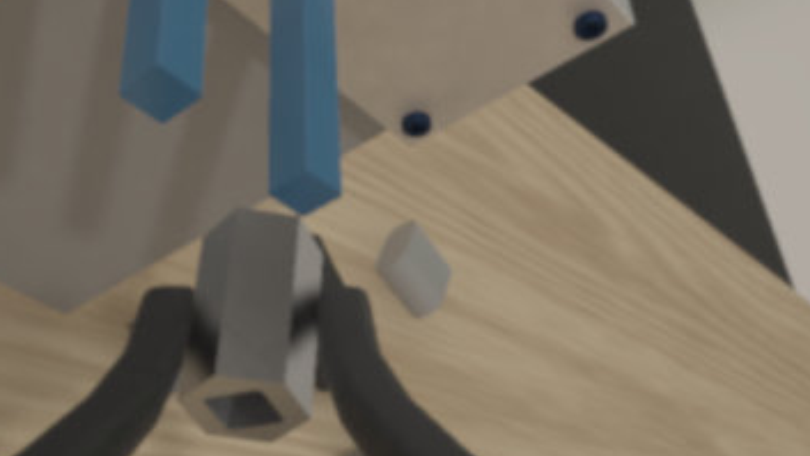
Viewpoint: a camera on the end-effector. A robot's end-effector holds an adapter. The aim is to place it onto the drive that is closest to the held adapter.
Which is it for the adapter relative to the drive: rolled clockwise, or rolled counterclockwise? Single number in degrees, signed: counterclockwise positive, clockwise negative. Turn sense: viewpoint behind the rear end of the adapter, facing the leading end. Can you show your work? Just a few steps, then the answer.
Across its leading end, its midline runs from x=215, y=254 to x=311, y=233
Matched to the drive, that would run from x=225, y=263 to x=301, y=222
So it's rolled about 20° clockwise
Answer: -20
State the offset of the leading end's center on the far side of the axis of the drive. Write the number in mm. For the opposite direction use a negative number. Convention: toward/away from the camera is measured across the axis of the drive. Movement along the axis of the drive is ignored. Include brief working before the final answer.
Leading end at x=262, y=243, drive at x=305, y=194
Gap along the axis ≈ 3.9 mm
Pushed straight on, it lands at x=263, y=217
Its miss has a component of 22.6 px away from the camera
Scale that way ≈ 5.19 px/mm
Offset = 22.6 / 5.19 = 4.4 mm
Answer: 4.4
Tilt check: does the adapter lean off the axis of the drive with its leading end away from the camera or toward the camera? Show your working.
If it were straight, the adapter would be seen about 55° from end-on
It's seen about 51° from end-on
Its rear end leans 55 - 51 = 4° toward the camera, so its leading end points away from the camera
Answer: Away
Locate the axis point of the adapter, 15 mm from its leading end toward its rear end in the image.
x=251, y=349
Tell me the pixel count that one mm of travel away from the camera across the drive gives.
5.3
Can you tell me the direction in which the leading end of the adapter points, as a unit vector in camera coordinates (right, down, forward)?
[0.07, -0.79, 0.60]
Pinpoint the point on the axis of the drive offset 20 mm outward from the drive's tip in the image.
x=307, y=344
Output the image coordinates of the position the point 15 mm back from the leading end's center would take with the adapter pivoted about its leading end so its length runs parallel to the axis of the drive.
x=261, y=355
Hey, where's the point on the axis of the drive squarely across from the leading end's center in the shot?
x=305, y=221
